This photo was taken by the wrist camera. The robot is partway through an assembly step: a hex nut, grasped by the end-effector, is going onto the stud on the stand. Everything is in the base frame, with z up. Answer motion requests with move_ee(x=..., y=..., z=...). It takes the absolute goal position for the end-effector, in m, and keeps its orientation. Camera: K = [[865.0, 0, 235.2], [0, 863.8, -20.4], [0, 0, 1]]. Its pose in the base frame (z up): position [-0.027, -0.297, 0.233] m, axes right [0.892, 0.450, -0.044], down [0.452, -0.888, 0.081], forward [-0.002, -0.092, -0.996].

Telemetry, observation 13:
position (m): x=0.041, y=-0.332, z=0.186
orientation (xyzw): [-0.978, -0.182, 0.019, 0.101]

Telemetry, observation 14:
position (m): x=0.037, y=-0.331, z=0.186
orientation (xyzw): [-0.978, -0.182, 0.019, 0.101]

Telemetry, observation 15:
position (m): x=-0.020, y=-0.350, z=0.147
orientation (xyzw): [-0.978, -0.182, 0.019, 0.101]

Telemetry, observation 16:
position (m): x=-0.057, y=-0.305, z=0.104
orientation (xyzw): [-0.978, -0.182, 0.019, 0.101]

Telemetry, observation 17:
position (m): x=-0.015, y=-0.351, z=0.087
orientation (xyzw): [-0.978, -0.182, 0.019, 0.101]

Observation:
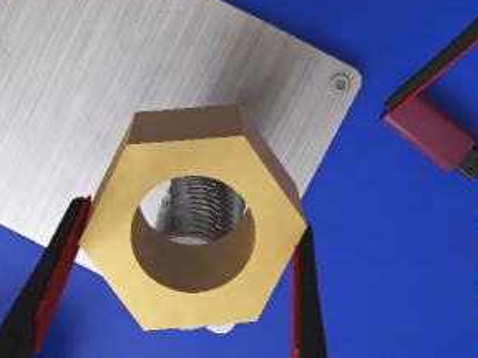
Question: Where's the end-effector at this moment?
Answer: x=-0.015, y=-0.351, z=0.087

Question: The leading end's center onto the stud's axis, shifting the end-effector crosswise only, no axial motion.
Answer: move_ee(x=-0.008, y=-0.370, z=0.087)

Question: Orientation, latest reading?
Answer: [-0.978, -0.182, 0.019, 0.101]

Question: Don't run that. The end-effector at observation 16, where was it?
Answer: x=-0.057, y=-0.305, z=0.104
